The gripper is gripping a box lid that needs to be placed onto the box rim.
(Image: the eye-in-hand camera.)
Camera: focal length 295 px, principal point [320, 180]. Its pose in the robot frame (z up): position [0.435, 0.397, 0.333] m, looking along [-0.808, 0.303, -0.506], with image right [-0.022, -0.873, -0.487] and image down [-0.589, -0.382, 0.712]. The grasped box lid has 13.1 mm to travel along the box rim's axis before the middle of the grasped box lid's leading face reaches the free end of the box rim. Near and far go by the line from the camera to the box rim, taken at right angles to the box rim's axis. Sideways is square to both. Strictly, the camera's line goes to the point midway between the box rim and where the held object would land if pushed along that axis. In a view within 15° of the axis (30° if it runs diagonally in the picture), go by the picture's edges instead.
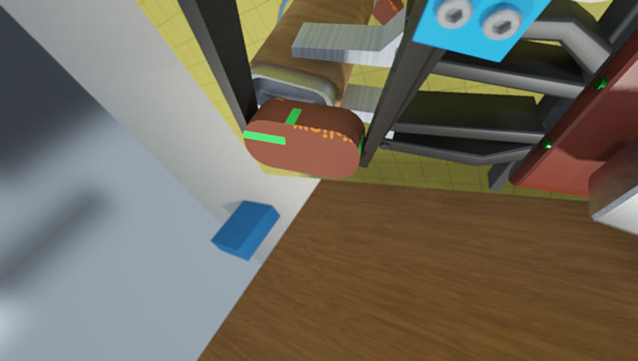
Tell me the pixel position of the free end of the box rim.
[287, 100]
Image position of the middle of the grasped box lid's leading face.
[310, 127]
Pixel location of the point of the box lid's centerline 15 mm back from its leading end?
[301, 148]
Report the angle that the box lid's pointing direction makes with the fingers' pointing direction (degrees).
68°
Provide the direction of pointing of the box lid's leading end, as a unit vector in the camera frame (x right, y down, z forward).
[0.24, -0.70, 0.68]
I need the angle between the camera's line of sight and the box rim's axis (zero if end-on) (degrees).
44°
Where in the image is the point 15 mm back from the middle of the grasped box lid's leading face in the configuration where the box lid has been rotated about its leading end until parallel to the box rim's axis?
[300, 152]
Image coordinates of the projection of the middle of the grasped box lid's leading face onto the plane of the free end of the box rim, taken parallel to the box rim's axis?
[318, 107]
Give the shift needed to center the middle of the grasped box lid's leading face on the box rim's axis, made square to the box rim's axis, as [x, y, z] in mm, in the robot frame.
[1.5, 14.5, 3.6]
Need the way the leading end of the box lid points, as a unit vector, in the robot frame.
[-0.14, 0.26, -0.95]
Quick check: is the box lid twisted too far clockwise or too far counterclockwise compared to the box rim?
counterclockwise
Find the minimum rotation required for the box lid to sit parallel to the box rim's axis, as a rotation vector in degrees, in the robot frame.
[-1, -8, -2]
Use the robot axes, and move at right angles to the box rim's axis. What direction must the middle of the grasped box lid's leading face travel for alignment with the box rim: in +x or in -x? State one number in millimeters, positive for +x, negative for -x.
1.5
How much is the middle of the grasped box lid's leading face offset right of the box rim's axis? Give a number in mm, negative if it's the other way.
14.3
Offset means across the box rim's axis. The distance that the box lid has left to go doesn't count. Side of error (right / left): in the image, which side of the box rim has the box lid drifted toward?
Right
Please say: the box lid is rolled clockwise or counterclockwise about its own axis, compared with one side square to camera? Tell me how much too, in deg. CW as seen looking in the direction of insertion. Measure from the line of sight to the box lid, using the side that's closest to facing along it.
counterclockwise, 20°
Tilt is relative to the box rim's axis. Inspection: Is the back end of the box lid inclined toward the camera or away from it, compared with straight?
The back end is inclined 8° toward the camera.
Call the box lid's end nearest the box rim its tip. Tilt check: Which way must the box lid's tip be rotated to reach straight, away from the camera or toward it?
The tip must be rotated 8° toward the camera.
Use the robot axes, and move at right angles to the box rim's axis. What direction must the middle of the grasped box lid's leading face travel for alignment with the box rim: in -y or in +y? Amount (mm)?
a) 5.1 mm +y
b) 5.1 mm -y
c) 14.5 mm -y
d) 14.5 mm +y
d
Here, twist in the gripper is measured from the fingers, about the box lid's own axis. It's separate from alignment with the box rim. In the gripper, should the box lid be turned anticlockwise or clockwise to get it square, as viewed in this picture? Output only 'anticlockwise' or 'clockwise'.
clockwise
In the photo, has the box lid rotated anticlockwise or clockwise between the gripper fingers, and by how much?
It has rotated 7° anticlockwise between the fingers.
